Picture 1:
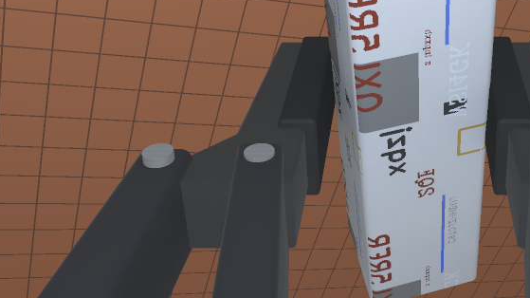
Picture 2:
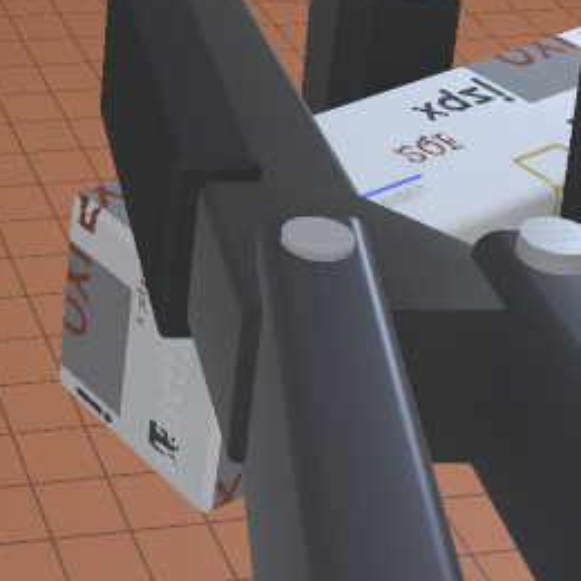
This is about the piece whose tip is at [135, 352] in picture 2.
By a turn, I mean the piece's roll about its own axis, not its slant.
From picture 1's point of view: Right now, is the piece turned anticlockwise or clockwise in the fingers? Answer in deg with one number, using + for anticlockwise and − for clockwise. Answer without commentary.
17
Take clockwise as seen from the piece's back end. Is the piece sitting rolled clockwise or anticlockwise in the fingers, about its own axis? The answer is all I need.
Anticlockwise
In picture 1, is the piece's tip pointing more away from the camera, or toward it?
Away
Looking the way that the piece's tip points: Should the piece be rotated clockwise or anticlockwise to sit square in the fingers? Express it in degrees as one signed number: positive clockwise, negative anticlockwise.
17
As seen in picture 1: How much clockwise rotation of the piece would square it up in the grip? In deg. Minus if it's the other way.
17
